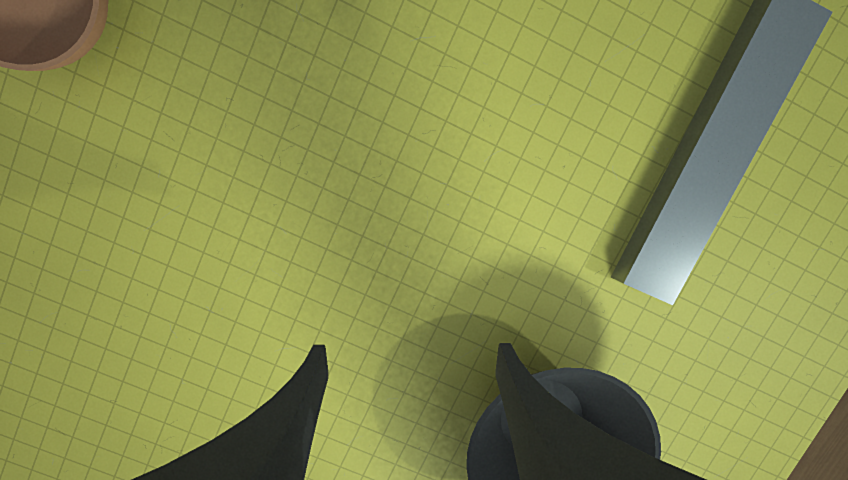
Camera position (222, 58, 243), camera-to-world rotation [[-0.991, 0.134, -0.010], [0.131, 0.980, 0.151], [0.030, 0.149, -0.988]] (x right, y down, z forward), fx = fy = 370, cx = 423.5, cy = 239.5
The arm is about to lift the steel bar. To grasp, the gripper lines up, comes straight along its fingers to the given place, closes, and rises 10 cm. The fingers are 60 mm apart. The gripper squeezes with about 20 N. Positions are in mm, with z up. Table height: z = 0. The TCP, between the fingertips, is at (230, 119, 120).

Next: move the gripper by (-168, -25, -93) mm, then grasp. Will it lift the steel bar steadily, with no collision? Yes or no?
No
